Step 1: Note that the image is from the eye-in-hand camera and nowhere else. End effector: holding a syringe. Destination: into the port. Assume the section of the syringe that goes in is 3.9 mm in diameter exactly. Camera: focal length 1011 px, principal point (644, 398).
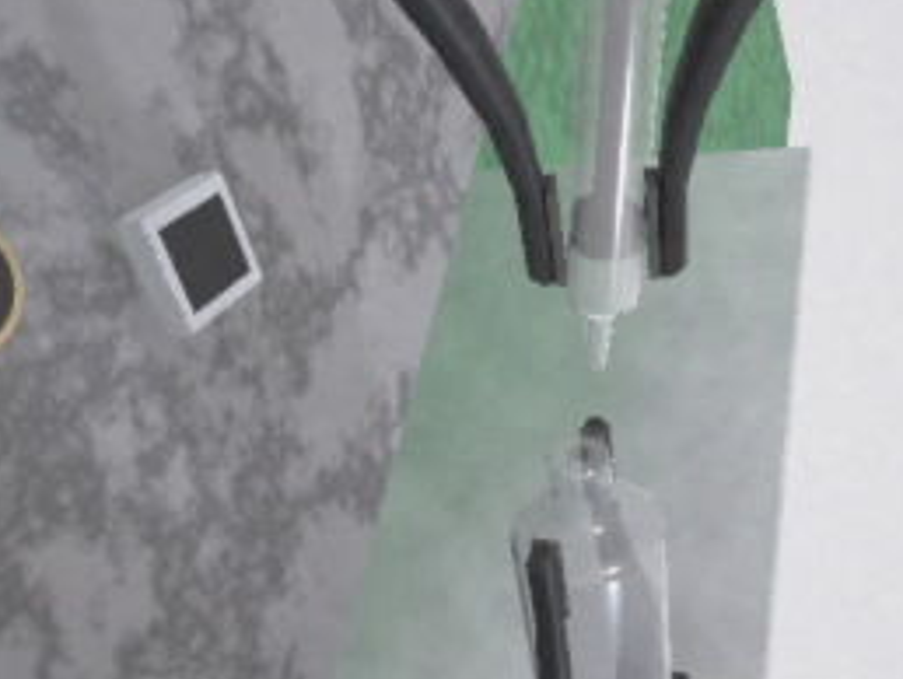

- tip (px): (596, 363)
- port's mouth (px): (578, 454)
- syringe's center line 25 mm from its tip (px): (606, 221)
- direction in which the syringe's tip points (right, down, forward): [-0.09, 0.81, 0.59]
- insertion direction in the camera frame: [0.04, 0.80, 0.60]
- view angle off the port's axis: 50.0°
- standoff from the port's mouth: 18.9 mm
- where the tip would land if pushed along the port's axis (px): (604, 453)
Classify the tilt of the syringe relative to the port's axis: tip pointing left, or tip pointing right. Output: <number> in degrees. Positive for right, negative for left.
-7.6
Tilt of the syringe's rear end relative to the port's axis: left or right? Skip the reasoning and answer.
right
